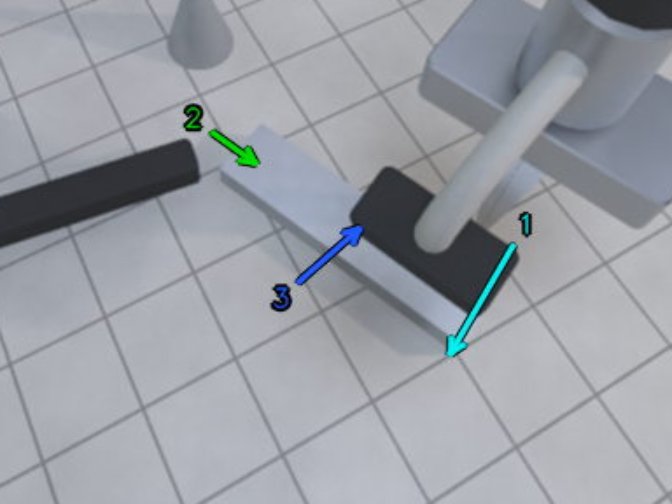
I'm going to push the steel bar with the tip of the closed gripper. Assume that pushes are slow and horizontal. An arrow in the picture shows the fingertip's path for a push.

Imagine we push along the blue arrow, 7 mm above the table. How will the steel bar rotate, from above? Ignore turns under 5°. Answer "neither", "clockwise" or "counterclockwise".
neither
